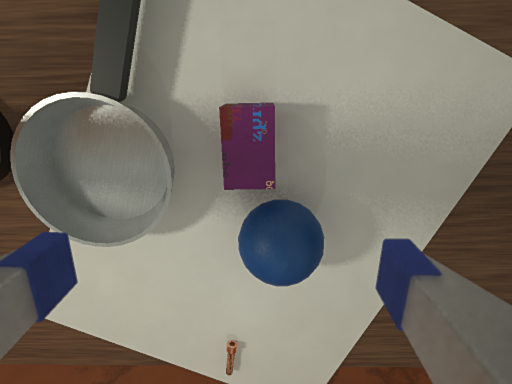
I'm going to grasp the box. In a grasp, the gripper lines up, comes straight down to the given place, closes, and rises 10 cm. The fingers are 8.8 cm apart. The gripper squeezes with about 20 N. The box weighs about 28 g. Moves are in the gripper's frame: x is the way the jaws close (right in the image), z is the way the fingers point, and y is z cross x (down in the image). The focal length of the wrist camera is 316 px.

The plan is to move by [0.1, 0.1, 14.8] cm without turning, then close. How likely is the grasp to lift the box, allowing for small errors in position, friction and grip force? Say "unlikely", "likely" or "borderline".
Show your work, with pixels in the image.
Open fingertips: [188, 154] and [308, 155]
Their height above the table: 5.1 cm
Way in: clear.
Between the pads: nothing. They close 0.8 cm short of it.
Answer: unlikely

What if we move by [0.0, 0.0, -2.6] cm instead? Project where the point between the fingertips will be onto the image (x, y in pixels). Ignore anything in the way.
[211, 328]

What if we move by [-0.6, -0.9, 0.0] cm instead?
[202, 233]

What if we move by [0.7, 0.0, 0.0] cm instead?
[248, 262]

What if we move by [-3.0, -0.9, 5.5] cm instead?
[170, 176]
